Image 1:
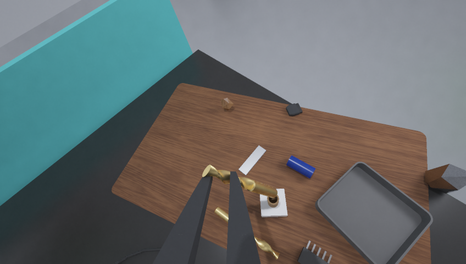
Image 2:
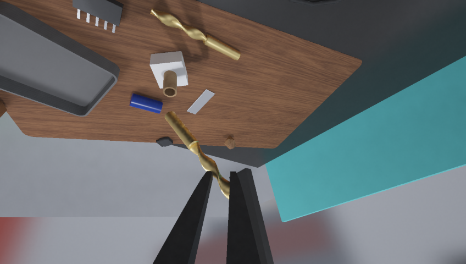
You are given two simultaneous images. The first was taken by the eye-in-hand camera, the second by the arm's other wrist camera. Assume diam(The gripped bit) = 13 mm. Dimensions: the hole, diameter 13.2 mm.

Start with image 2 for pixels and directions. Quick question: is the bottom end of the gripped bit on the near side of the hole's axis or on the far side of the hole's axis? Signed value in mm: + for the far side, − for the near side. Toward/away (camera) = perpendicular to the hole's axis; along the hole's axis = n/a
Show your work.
Leading end at (169, 114), hole at (170, 92)
Gap along the axis ≈ 37.5 mm
Pushed straight in, it lands at (169, 92)
Its miss has a component of 0.6 px to the far side
Scale that way ≈ 0.57 px/mm
Offset = 0.6 / 0.57 = 1.1 mm
Answer: 1.1

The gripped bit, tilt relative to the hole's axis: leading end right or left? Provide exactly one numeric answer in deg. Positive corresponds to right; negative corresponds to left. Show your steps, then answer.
Leading end at (169, 114)
50 mm back along its center line: (191, 143)
If it were straight, that would be at (168, 151)
The difference has a component of 23.1 px right
At about 0.98 px/mm, that's 23.1 / 0.98 = 23.6 mm
Its back end leans asin(23.6 / 50) = 28° that way, so its leading end points left
Answer: -28
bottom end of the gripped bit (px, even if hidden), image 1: (273, 192)
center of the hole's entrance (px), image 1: (273, 198)
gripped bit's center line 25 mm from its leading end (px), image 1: (263, 189)
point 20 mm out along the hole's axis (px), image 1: (273, 196)
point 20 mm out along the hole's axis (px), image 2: (169, 103)
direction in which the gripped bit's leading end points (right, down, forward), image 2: [-0.63, -0.64, 0.43]
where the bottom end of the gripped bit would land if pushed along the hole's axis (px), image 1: (273, 197)

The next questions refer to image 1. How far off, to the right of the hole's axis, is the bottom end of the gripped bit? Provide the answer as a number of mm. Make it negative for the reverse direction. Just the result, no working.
0.7
